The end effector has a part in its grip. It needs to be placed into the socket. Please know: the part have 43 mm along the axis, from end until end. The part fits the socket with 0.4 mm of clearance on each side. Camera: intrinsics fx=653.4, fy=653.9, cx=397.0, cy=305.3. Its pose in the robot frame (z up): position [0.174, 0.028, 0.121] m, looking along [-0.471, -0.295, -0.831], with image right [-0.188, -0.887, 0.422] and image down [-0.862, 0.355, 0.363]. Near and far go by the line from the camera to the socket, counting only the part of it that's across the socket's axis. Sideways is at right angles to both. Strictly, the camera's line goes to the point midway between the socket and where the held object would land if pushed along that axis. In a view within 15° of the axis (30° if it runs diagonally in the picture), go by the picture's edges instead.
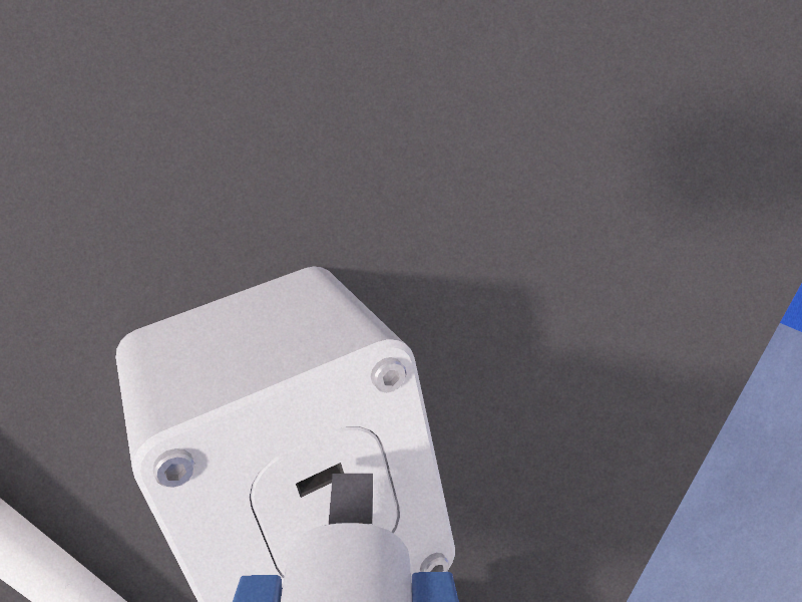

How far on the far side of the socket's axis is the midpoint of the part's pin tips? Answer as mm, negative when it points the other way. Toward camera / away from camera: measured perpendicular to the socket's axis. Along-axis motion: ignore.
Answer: -2

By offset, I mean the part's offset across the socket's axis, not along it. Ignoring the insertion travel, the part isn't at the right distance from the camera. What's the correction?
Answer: Move it farther from the camera.

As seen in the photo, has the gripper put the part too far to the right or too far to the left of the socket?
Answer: It has put it too far to the right.

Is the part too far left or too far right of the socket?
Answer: right

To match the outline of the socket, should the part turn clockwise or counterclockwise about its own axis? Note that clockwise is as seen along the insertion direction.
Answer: counterclockwise

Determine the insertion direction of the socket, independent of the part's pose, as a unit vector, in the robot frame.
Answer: [0.00, 0.00, -1.00]

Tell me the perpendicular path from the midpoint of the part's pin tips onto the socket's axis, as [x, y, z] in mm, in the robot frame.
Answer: [-2.3, 3.3, 0.0]

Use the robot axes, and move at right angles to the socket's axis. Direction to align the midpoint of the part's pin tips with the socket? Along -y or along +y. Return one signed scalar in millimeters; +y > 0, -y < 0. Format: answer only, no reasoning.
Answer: 3

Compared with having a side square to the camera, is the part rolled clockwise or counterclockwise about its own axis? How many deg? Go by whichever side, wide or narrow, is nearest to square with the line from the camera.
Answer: counterclockwise, 3 deg

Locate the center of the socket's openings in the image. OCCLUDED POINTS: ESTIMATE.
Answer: (329, 507)

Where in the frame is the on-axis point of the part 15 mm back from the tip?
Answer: (350, 583)

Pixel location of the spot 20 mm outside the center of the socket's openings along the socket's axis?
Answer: (377, 595)

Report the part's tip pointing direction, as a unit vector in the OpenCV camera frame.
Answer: [-0.03, -0.49, 0.87]

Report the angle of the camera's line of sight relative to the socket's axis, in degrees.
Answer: 44 deg

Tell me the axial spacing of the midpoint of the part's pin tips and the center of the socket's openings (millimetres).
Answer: 4 mm

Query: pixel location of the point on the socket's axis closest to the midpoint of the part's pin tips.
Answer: (338, 523)

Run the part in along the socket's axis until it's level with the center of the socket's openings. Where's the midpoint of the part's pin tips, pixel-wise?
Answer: (344, 488)
